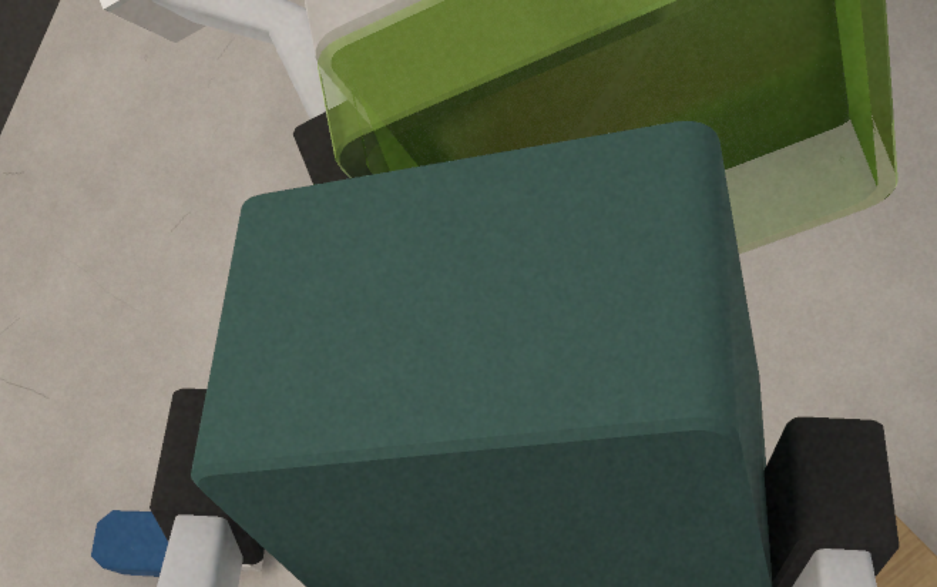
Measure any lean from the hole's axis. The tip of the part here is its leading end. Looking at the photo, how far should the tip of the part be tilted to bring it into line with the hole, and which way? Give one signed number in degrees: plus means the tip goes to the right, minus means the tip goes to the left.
-12.6°

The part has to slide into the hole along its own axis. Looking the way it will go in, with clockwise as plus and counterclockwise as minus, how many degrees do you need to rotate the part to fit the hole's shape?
-4.8°

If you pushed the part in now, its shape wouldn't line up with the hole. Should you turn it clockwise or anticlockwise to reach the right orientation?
Turn it anticlockwise.

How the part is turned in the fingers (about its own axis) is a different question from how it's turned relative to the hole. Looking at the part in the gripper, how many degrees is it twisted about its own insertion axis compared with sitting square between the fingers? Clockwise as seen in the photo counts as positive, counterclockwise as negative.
-16.8°

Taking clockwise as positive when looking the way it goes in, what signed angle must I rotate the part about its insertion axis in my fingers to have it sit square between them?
16.8°

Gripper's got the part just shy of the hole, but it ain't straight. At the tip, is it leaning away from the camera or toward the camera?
Away

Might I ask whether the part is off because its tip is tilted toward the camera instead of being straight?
No

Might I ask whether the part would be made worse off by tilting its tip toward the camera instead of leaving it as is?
No

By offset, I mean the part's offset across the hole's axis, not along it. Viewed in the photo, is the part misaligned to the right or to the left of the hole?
Left

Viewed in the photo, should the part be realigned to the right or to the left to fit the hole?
Right

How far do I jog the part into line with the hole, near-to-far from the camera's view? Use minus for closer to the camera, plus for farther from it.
-2 mm
